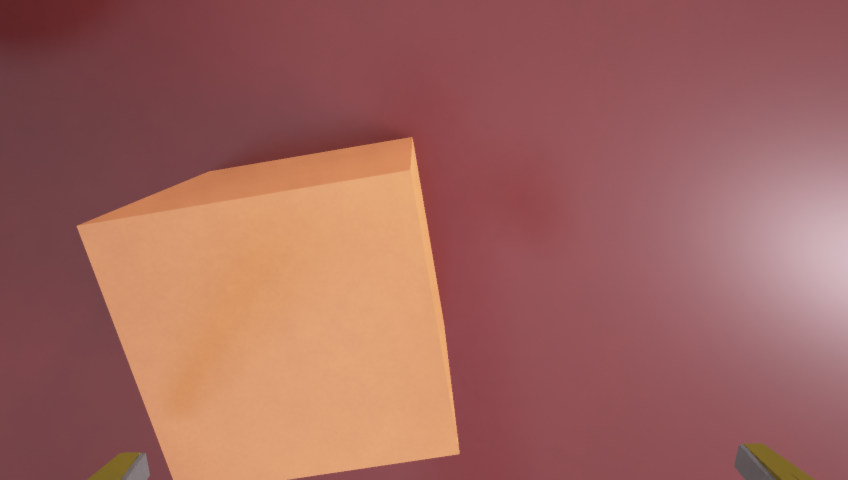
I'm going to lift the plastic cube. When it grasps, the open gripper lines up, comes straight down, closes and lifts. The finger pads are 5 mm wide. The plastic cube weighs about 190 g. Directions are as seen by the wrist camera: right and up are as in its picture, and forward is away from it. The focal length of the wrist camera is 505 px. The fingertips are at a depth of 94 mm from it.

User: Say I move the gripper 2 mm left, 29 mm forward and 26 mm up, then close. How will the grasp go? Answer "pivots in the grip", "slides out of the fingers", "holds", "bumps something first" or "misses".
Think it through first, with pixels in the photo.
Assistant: Open fingertips: (203, 301) and (652, 296)
Their height above the table: 33 mm
Way in: a finger hits the plastic cube at (147, 366).
Answer: bumps something first

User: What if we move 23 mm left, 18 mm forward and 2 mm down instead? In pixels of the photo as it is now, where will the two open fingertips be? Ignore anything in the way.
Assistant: (89, 435) and (581, 428)

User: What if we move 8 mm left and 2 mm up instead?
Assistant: (103, 450) and (691, 441)
